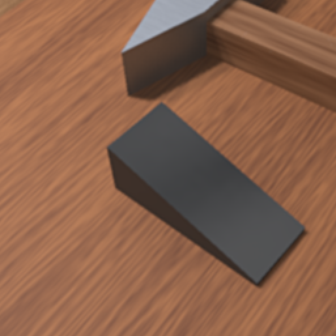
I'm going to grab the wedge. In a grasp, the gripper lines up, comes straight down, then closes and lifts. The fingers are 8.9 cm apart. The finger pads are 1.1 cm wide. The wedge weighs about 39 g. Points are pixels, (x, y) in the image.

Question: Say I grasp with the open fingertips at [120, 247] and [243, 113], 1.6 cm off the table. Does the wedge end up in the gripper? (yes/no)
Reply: yes
